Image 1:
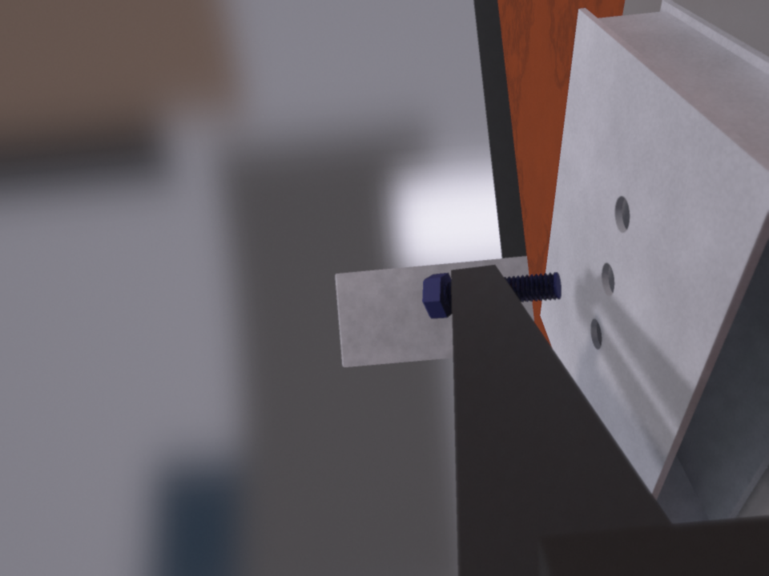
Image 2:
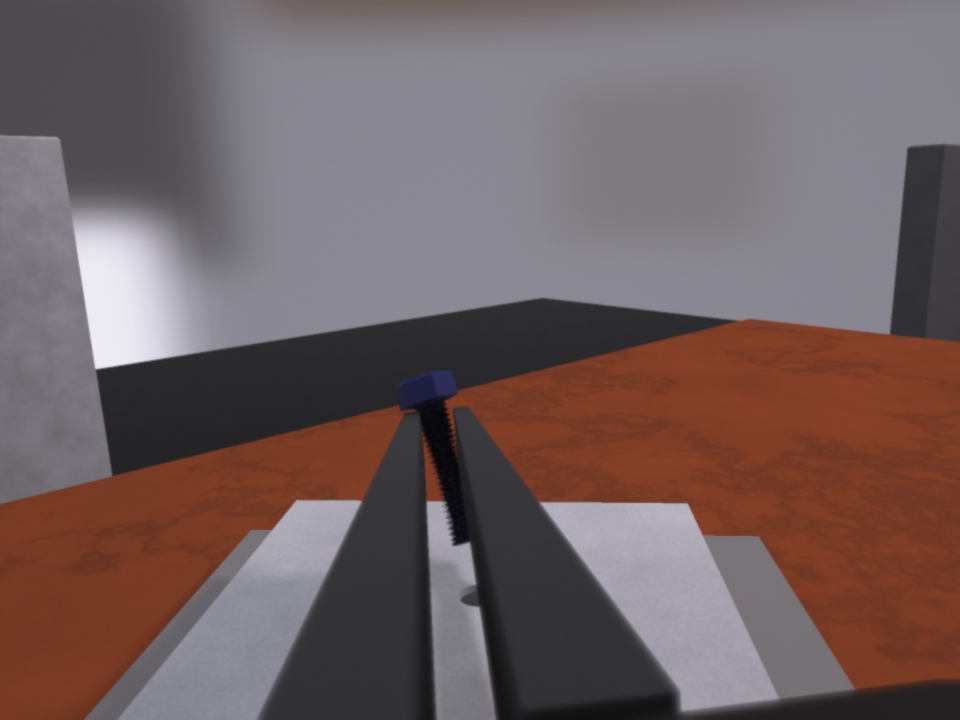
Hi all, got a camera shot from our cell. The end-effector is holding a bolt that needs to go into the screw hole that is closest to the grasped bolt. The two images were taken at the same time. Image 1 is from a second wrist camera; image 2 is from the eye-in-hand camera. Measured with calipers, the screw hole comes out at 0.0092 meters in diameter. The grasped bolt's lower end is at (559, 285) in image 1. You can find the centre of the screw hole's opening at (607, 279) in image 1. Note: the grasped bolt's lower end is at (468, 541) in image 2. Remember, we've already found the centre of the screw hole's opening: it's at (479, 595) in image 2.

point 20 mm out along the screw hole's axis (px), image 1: (533, 286)
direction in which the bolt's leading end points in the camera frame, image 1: [0.88, -0.09, -0.47]
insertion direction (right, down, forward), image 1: [1.00, -0.09, -0.03]
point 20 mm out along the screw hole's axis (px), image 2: (476, 513)
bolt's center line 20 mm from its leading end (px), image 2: (444, 455)
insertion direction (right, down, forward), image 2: [0.03, 0.98, 0.22]
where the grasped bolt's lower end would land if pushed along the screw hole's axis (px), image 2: (470, 591)
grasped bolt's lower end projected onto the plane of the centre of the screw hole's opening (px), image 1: (604, 281)
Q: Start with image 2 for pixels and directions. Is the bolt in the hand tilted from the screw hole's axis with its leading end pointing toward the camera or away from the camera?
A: toward
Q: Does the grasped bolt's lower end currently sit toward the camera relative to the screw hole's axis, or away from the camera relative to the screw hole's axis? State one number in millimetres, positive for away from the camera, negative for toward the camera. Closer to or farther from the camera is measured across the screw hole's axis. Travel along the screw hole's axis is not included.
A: 1.9
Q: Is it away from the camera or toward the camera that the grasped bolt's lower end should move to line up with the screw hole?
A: toward
